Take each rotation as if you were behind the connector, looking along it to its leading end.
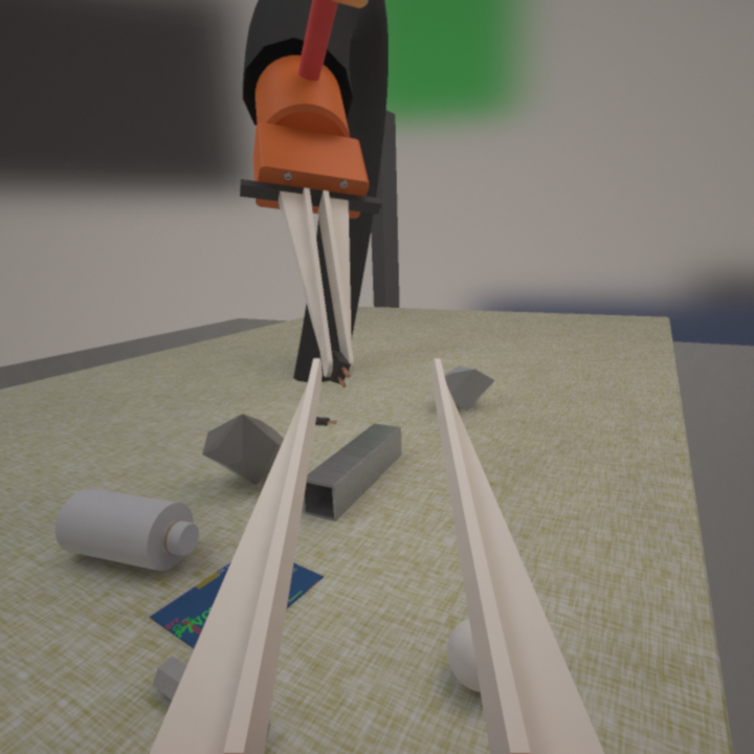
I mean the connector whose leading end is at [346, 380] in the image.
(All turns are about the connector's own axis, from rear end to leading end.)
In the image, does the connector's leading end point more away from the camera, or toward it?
Toward

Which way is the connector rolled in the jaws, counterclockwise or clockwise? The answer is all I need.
Counterclockwise
